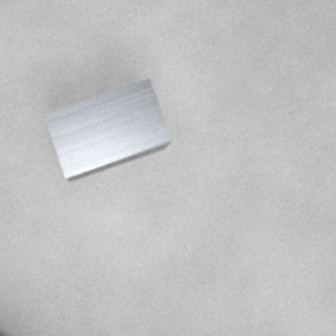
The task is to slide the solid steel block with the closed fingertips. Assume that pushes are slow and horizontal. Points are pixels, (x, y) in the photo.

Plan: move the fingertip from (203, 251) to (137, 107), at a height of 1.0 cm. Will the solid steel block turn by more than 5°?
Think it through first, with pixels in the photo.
In the photo, it goes mostly up.
The center of mass is at (107, 133).
The push's line passes right of the center of mass.
Pushing up, right of the center of mass, turns it counterclockwise.
Answer: Yes
